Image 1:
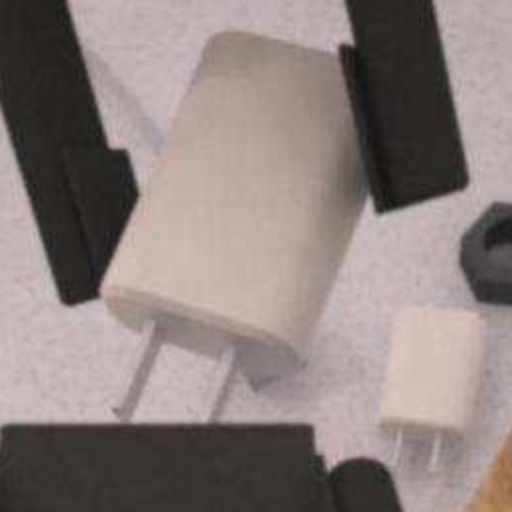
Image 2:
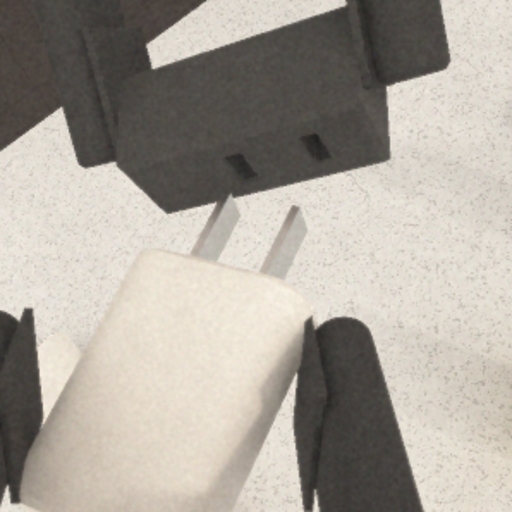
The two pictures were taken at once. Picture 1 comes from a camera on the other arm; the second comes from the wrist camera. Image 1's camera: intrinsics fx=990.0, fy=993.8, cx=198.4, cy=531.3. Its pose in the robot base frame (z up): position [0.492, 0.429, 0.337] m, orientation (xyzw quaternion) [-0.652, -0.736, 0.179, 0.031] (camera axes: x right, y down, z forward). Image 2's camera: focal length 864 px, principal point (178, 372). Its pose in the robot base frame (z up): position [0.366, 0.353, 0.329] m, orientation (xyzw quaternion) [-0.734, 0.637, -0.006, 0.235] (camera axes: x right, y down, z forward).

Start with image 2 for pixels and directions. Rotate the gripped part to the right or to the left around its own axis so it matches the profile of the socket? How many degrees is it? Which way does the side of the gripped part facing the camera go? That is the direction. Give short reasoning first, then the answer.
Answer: Across its tip, its midline runs from (229, 201) to (305, 217)
Matched to the socket, that would run from (230, 204) to (303, 213)
So it's rolled about 7° to the right
=> Left, 7 deg
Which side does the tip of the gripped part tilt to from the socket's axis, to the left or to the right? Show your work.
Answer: Tip at (266, 209)
50 mm back along its center line: (129, 478)
If it were straight, that would be at (267, 510)
The difference has a component of 137.2 px to the left
At about 6.74 px/mm, that's 137.2 / 6.74 = 20.4 mm
Its tail end leans asin(20.4 / 50) = 24° that way, so its tip points to the right
=> Right
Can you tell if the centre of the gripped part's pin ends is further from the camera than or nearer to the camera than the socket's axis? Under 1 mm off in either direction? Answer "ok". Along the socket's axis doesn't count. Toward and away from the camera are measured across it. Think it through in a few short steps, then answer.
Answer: Image 2: tip at (266, 209), socket at (277, 159)
Image 1: tip at (158, 431), socket at (125, 446)
Let g be the gap along the axis, d the offset away from image 2's camera, and s the offset to the right in image 2
s ≈ -1.9 mm
In image 2 it looks 7.9 mm out along the axis: 0.84 g + 0.55 d = 7.9
In image 1 it looks 2.4 mm out along the axis: 0.91 g - 0.37 d - 0.19 s = 2.4
Solving: g = 5.0 mm, d = 6.7 mm
=> Further
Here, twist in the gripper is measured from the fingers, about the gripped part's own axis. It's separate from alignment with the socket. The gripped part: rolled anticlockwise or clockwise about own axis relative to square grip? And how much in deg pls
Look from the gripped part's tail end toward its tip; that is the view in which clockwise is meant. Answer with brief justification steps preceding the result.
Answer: Across its tip, its midline runs from (229, 201) to (305, 217)
Square in the fingers, that would run from (227, 192) to (305, 225)
So it's rolled about 20° anticlockwise
=> Anticlockwise, 20 deg
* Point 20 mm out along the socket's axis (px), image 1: (128, 320)
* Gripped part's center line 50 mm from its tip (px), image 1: (280, 135)
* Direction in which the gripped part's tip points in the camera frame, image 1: [-0.37, 0.92, -0.14]
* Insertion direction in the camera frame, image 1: [0.00, 0.94, -0.34]
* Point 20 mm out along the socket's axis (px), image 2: (278, 273)
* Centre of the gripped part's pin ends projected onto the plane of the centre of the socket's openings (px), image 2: (266, 182)
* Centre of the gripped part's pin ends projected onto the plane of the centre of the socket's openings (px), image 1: (158, 462)
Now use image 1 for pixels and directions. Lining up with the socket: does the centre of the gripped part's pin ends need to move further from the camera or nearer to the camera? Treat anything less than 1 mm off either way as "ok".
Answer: Nearer
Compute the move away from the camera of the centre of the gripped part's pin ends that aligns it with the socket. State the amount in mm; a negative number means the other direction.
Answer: -5.3
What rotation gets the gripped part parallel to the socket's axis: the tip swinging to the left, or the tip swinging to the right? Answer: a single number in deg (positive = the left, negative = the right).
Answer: -21
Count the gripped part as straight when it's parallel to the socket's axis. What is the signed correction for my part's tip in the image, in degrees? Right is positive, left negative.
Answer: 21°
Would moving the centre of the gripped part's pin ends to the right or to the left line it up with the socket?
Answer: Left
